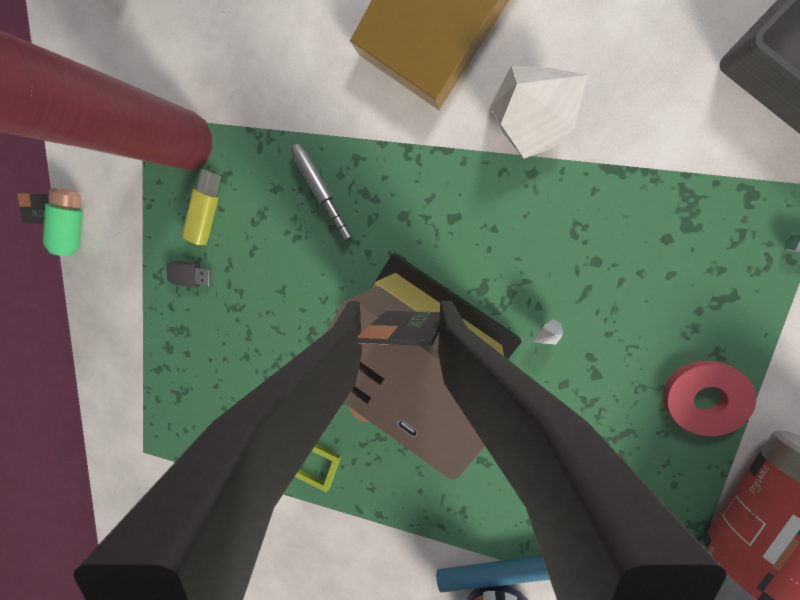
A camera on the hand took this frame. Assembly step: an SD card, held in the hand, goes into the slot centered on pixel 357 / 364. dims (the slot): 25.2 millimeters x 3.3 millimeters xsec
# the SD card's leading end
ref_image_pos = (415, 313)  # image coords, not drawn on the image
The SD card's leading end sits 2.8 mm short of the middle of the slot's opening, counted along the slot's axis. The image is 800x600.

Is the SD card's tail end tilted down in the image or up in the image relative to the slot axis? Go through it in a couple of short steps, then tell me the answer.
Leading end at (415, 313)
30 mm back along its center line: (395, 339)
If it were straight, that would be at (399, 333)
The difference has a component of 6.1 px down in the image
At about 3.1 px/mm, that's 6.1 / 3.1 = 2.0 mm
Its tail end leans asin(2.0 / 30) = 4° that way, so its leading end points up in the image
Final answer: Down
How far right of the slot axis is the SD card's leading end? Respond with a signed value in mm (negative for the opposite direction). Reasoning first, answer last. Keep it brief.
Leading end at (415, 313), slot at (357, 364)
Gap along the axis ≈ 2.8 mm
Pushed straight in, it lands at (416, 312)
Its miss has a component of 59.3 px right
Scale that way ≈ 2.36 px/mm
Offset = 59.3 / 2.36 = 25.1 mm
Final answer: 25.1
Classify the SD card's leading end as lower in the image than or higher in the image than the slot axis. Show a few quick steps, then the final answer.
Leading end at (415, 313), slot at (357, 364)
Gap along the axis ≈ 2.8 mm
Pushed straight in, it lands at (416, 312)
Its miss has a component of 55.6 px up in the image
Scale that way ≈ 2.35 px/mm
Offset = 55.6 / 2.35 = 23.7 mm
Final answer: Higher
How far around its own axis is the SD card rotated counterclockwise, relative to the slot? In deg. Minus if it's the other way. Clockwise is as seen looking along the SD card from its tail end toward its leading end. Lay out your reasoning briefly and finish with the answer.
Across its leading end, its midline runs from (385, 313) to (445, 314)
Matched to the slot, that would run from (390, 296) to (440, 331)
So it's rolled about 35° counterclockwise
Final answer: 35
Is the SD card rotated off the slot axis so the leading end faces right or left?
Right
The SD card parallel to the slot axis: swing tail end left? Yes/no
No
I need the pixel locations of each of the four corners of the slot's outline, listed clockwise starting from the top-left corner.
(335, 344), (384, 378), (379, 384), (331, 350)
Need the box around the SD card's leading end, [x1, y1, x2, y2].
[385, 310, 446, 317]
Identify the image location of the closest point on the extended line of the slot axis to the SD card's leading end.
(355, 366)
